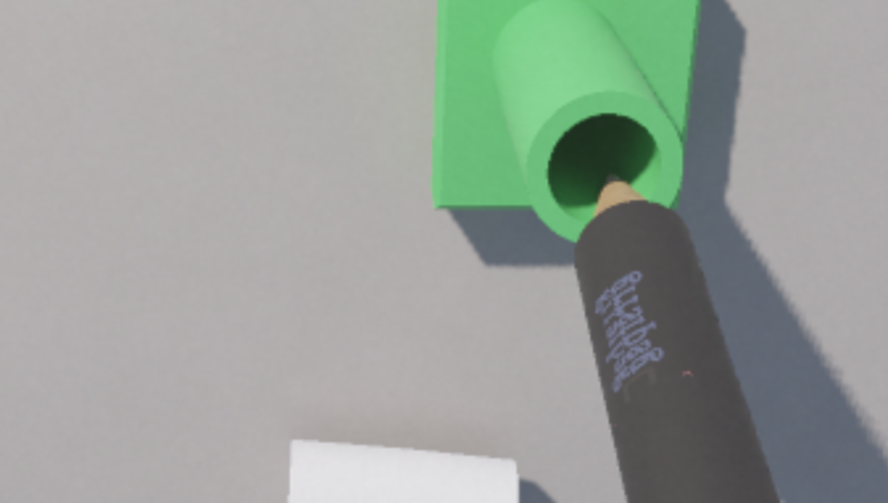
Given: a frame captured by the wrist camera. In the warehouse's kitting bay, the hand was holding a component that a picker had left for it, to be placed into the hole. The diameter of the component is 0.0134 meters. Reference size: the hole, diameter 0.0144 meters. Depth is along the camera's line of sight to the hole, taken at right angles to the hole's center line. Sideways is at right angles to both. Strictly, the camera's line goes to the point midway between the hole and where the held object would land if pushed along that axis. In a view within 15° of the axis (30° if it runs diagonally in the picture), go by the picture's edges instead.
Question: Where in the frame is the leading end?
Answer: (612, 179)
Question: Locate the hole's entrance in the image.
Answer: (604, 169)
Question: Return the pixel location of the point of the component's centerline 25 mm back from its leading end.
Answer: (641, 283)
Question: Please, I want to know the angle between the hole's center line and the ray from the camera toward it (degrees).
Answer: 19
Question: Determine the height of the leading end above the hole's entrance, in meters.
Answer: 0.007
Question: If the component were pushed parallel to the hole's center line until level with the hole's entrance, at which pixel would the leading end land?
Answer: (604, 163)
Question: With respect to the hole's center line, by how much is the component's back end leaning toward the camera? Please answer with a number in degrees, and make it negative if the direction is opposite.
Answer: -8
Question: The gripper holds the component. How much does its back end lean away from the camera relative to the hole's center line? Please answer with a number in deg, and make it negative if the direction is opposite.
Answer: 8
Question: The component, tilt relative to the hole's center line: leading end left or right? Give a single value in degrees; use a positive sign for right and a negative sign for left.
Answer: 4
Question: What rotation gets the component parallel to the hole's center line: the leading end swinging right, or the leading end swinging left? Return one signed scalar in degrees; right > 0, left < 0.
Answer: -4
